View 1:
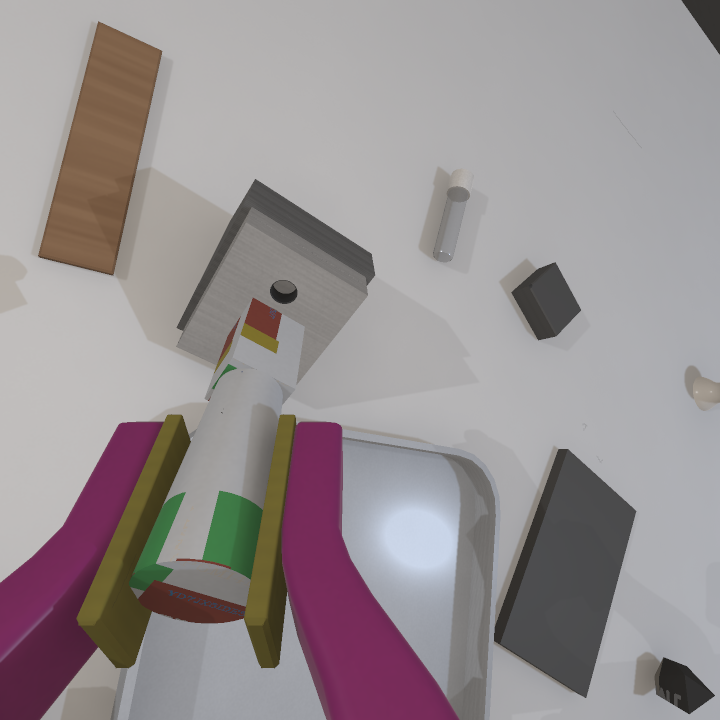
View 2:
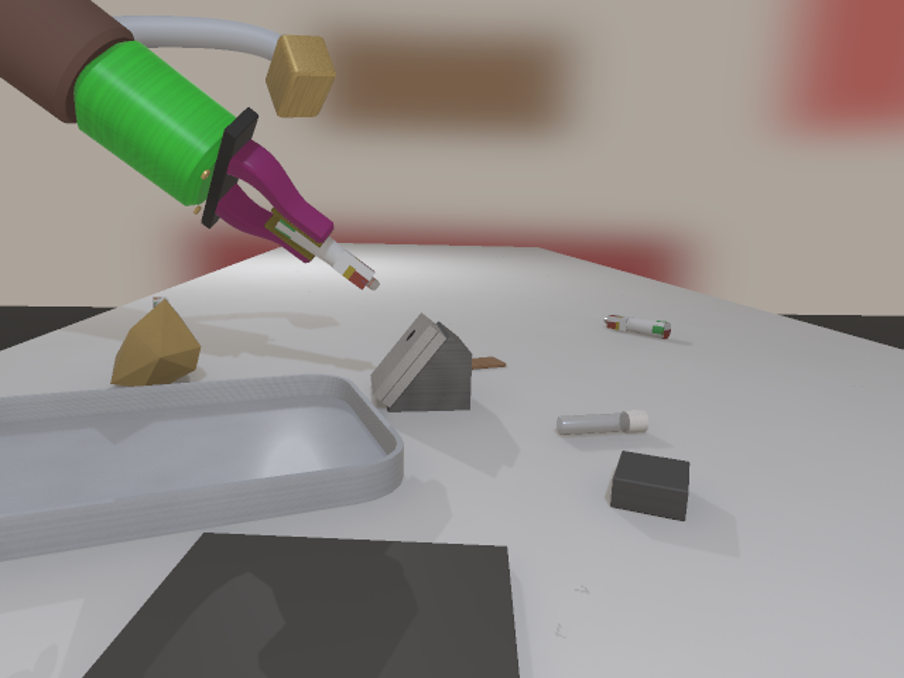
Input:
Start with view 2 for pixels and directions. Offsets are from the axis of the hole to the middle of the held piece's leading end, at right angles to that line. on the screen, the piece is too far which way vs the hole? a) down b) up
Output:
b
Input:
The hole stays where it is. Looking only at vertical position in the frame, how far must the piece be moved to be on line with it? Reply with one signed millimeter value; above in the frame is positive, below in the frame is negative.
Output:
-9.1 mm
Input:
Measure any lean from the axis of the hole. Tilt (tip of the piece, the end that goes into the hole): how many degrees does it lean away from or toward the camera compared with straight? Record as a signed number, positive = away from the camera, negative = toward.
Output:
-2°
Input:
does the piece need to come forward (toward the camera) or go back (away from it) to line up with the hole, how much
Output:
forward, 5.0 mm
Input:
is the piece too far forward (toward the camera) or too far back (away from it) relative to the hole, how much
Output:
too far back, 5.0 mm
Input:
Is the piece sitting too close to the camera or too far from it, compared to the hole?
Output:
Too far
